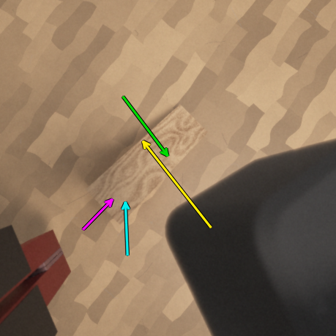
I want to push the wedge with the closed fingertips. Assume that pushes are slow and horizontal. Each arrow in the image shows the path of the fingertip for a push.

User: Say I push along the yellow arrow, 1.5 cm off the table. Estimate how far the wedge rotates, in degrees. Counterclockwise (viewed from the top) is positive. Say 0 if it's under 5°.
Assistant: 52

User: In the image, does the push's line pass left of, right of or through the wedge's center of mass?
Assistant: Right of it

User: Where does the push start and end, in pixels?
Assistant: From (210, 226) to (143, 141)
